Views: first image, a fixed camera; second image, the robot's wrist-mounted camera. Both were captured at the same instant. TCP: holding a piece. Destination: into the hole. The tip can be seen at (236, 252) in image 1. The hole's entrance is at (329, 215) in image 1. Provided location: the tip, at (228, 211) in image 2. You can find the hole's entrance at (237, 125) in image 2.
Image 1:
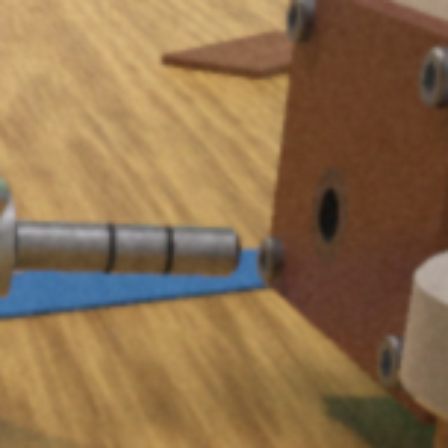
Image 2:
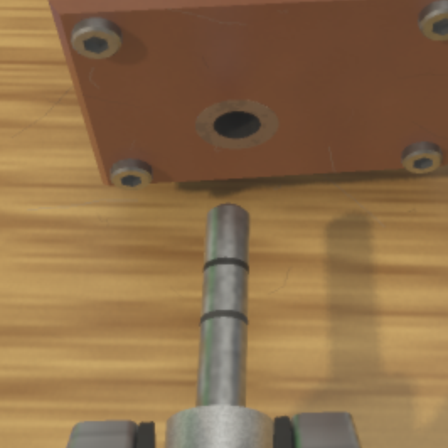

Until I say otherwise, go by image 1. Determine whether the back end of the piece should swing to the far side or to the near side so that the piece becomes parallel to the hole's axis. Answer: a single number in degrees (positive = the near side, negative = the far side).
2
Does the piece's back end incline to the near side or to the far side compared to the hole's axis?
far side
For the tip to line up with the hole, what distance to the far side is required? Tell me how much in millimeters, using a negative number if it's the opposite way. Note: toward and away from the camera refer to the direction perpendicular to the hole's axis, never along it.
-3.0
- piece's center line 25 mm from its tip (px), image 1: (45, 246)
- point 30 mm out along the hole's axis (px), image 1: (102, 210)
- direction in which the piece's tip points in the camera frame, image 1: [0.99, 0.01, 0.16]
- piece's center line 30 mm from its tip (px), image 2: (220, 425)
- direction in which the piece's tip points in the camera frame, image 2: [-0.03, -0.73, 0.69]
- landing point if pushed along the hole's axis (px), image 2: (227, 146)
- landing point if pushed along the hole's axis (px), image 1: (318, 253)
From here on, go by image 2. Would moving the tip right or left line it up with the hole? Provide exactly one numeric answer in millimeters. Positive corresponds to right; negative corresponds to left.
1.4
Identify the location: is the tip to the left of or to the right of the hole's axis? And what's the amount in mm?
left, 1.4 mm
